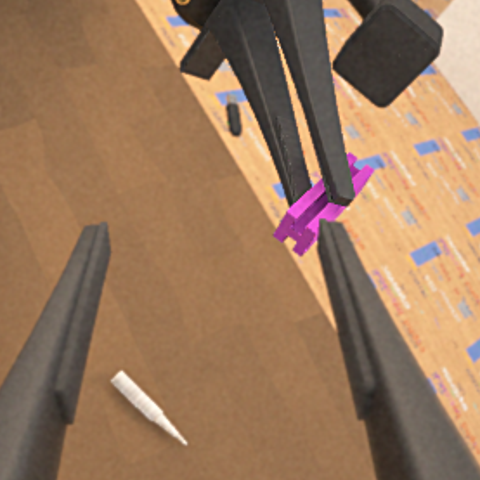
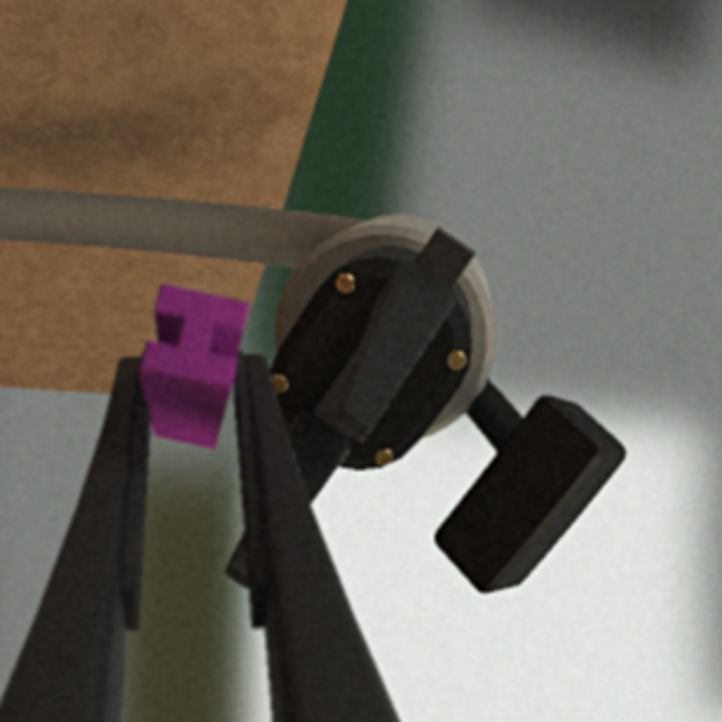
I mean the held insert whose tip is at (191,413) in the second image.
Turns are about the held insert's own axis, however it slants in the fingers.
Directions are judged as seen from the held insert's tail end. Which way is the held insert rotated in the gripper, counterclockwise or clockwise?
clockwise

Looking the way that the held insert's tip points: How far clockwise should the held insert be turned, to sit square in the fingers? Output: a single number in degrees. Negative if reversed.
-13

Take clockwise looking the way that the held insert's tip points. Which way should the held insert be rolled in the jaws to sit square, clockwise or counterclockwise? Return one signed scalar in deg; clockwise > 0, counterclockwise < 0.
-13

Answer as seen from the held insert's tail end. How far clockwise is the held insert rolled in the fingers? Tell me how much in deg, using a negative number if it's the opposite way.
+13
